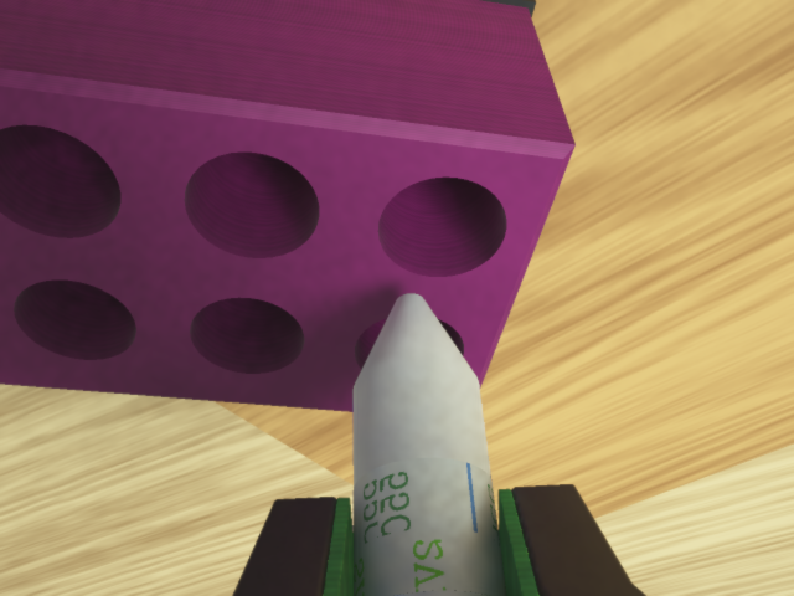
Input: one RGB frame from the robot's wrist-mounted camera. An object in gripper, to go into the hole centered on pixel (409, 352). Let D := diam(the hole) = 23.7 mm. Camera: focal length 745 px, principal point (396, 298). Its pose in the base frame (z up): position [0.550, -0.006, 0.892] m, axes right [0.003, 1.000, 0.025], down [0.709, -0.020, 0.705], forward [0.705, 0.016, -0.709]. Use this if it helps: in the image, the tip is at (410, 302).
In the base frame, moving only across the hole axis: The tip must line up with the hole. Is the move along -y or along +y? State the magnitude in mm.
0.3 mm +y
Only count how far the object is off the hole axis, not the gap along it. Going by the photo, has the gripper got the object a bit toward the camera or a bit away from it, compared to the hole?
A bit toward the camera, 23.0 mm.
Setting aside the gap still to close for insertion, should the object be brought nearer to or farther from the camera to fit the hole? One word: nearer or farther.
farther
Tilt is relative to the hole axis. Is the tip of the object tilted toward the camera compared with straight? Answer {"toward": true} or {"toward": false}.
{"toward": true}
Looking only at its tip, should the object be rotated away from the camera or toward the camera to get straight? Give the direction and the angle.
Away from the camera, 6°
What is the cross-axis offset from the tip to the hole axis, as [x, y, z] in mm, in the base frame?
[23.0, 0.3, 0.0]
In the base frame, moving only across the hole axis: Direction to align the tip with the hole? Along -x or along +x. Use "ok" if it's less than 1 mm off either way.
+x
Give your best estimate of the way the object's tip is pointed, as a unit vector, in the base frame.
[-0.11, -0.02, -0.99]
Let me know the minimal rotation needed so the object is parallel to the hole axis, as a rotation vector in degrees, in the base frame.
[1, -6, 0]
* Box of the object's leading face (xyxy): [395, 293, 424, 311]
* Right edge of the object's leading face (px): (424, 301)
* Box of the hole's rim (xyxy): [354, 314, 463, 386]
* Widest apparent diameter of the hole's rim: 109 px
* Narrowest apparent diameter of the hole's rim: 72 px
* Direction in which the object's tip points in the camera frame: [-0.04, -0.78, 0.63]
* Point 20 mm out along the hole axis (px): (413, 429)
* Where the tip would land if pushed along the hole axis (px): (408, 274)
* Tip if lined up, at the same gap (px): (410, 380)
